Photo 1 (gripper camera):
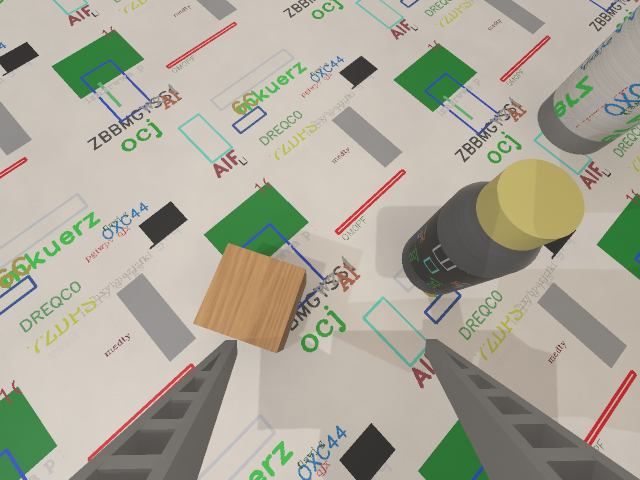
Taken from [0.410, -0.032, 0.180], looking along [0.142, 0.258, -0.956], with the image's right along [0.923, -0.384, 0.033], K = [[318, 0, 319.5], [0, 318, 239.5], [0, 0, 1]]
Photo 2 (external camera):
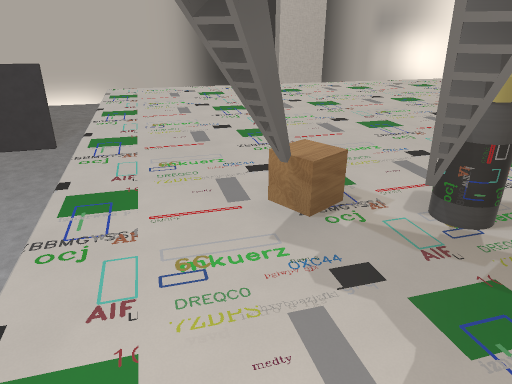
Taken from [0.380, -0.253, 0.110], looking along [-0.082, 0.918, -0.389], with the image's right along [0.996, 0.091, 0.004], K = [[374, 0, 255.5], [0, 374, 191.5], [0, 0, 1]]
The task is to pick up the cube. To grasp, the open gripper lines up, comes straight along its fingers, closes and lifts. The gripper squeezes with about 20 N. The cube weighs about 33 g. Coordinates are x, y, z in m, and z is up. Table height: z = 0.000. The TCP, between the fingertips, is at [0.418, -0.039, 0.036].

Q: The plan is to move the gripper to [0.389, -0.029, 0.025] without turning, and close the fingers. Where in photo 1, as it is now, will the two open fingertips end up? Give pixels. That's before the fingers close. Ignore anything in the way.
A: [173, 351] and [351, 350]

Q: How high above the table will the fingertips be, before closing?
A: 0.025 m

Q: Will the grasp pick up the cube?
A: No.
